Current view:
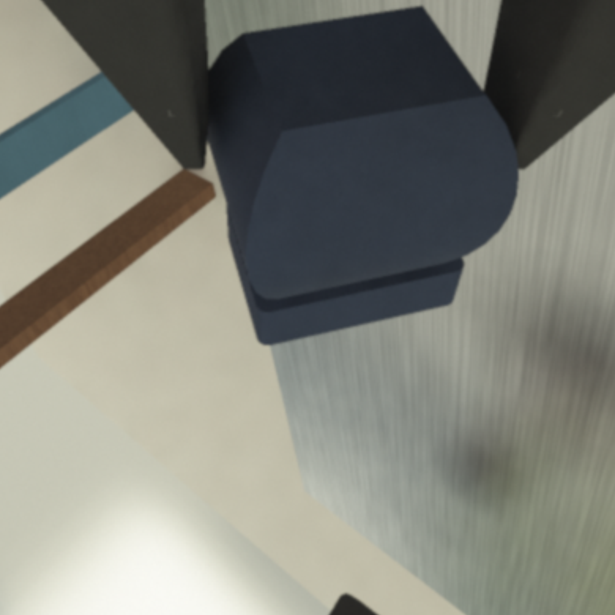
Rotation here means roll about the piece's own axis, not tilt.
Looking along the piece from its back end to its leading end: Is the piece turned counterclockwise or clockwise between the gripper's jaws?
Counterclockwise
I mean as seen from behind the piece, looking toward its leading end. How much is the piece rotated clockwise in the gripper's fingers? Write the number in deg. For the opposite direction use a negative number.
-14
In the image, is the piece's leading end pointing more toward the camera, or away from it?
Away
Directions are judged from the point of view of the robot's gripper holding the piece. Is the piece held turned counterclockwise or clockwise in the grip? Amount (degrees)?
14° counterclockwise
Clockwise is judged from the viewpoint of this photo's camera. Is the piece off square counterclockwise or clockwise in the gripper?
Counterclockwise
